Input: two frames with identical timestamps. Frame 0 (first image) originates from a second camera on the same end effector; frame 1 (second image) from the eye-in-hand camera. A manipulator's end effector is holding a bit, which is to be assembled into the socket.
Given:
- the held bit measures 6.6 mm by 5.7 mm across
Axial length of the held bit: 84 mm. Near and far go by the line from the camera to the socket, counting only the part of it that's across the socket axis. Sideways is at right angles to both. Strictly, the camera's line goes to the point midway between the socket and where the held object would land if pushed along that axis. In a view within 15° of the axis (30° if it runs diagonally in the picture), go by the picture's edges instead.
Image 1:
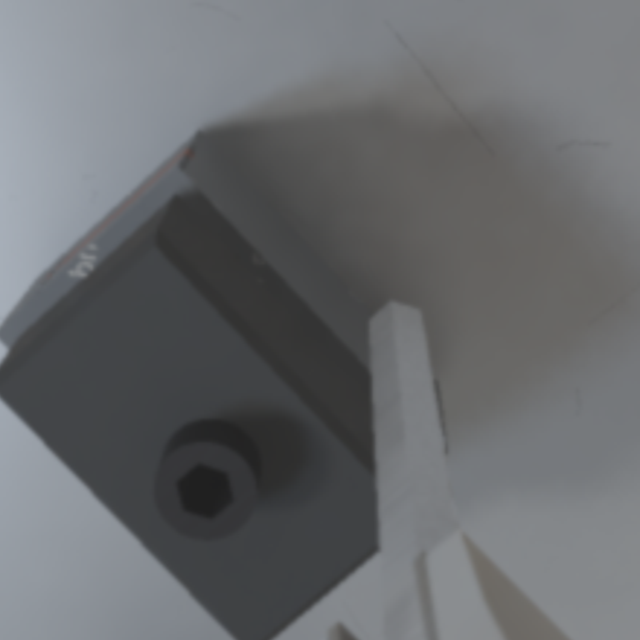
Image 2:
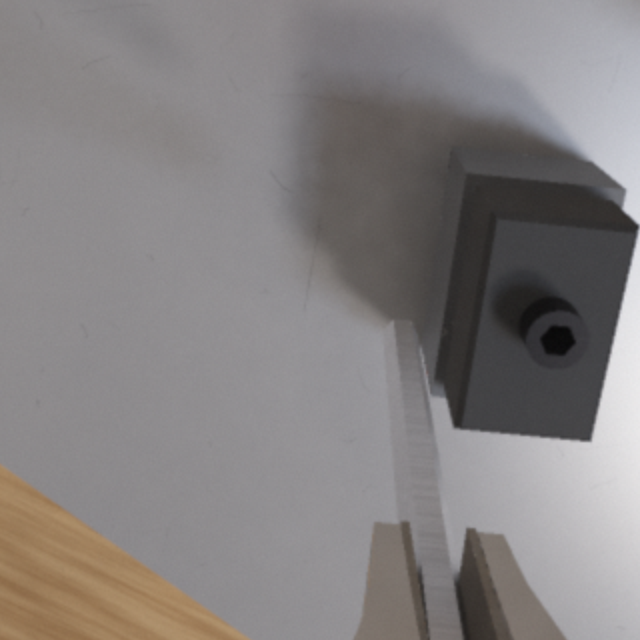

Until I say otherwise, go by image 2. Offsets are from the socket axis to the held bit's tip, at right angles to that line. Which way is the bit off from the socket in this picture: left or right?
left
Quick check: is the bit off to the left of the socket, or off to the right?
It's off to the left.
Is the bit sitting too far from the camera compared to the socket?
No
